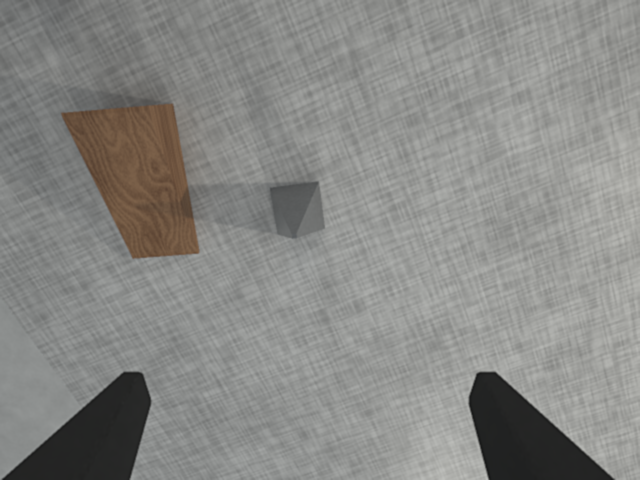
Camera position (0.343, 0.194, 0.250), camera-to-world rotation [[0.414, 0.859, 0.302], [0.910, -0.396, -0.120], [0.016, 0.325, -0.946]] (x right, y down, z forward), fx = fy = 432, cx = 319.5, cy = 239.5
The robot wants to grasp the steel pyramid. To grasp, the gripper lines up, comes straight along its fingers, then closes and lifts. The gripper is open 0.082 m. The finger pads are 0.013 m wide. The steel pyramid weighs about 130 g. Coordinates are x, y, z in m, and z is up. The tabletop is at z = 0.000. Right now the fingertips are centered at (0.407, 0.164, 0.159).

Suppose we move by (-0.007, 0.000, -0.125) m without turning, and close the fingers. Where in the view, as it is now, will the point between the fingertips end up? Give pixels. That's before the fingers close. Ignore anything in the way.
(305, 222)

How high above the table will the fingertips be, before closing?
0.034 m

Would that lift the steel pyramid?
Yes.

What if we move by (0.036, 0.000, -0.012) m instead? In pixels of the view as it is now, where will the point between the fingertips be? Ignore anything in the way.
(360, 450)
